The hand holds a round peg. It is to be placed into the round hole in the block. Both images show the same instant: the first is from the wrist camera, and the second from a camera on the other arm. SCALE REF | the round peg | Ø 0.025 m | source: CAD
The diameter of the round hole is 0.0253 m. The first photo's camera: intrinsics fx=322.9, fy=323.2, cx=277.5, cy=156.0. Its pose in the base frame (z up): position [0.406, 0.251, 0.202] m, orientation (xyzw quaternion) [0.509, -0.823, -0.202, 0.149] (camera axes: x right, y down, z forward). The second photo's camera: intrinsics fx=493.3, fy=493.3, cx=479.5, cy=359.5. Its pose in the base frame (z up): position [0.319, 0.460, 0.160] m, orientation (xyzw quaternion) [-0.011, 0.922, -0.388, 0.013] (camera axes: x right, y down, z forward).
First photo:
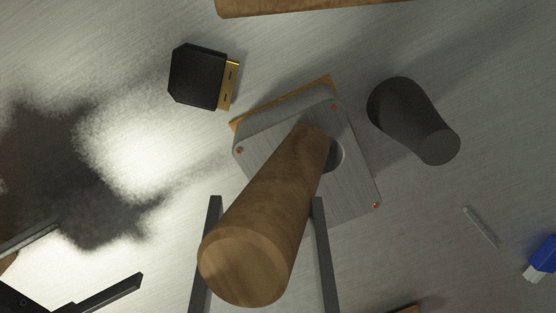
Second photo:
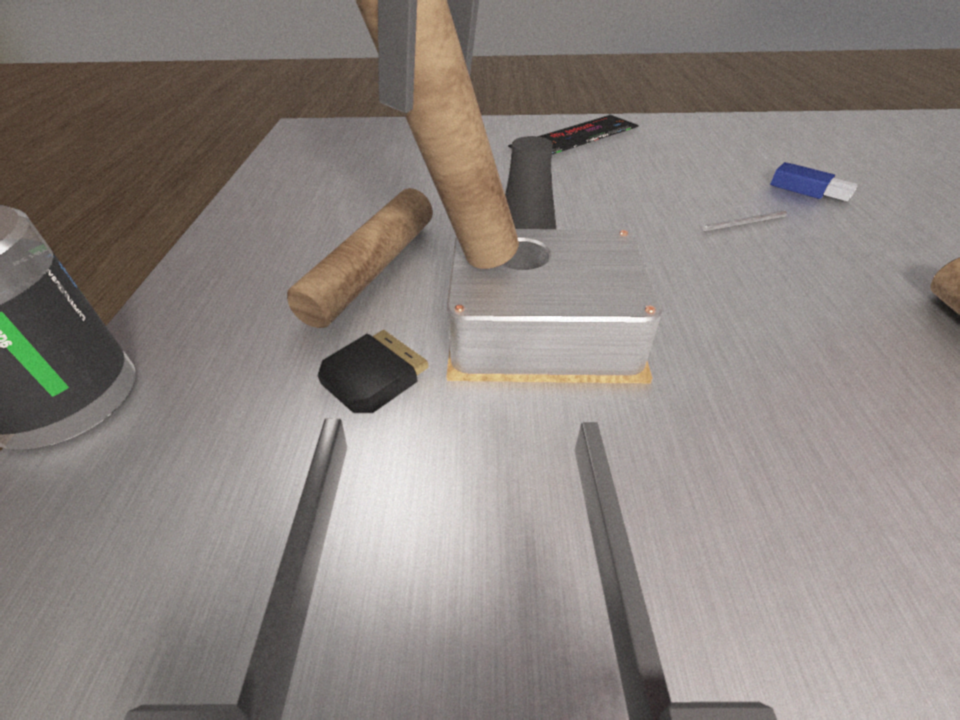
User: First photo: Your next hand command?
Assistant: Tilt the round peg's tail end 12° right and 14° away from the camera, pivoting on its tip. Move the round peg 5.9 mm right and 12.7 mm away from the camera. Then push it straight in.

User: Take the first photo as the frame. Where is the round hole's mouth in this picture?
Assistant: [322, 156]

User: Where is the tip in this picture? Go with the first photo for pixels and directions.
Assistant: [307, 144]

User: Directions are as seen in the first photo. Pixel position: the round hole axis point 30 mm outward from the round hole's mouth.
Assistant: [331, 185]

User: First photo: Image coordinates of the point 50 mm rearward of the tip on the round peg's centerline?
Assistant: [289, 178]

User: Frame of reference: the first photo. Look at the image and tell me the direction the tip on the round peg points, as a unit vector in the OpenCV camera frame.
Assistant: [0.24, -0.32, 0.91]

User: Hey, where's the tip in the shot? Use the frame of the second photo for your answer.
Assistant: [492, 251]

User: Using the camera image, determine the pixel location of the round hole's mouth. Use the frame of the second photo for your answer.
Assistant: [522, 253]

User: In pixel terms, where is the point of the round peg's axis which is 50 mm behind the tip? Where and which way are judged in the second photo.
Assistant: [457, 154]

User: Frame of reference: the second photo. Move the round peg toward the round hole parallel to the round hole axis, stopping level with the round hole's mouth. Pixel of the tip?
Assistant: [492, 258]

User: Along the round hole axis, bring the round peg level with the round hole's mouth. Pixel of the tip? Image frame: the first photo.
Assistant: [307, 141]

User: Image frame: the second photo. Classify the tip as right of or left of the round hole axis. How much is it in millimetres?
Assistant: left, 13.3 mm

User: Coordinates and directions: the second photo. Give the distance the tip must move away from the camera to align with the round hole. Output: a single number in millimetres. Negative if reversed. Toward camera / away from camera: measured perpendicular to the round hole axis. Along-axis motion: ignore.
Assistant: 4.3
